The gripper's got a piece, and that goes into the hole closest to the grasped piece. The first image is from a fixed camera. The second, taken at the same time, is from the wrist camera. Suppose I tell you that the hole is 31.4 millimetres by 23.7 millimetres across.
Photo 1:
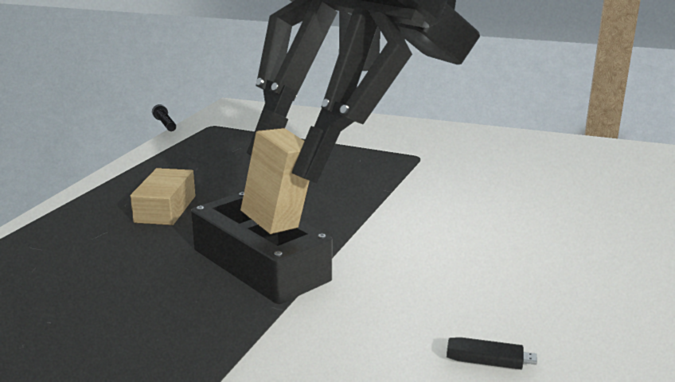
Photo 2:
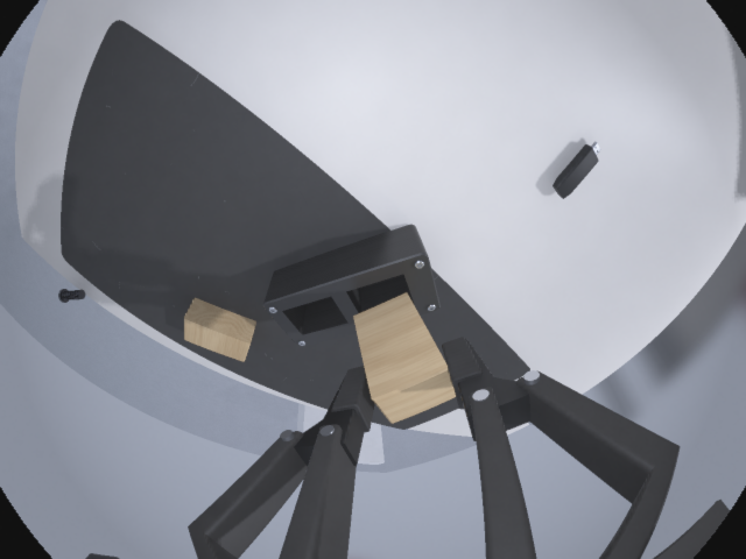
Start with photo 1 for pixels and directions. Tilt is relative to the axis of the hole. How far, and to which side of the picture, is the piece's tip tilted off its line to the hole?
13° to the left
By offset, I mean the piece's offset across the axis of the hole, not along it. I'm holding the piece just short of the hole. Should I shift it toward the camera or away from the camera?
I should shift it away from the camera.
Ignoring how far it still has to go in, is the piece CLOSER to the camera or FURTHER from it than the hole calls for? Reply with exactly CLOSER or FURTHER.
CLOSER
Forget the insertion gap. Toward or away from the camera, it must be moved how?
Away from the camera
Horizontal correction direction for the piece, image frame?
right
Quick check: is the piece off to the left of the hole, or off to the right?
It's off to the left.
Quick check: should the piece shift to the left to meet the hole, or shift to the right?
It should shift to the right.
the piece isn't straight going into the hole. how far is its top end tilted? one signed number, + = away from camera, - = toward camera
-3°
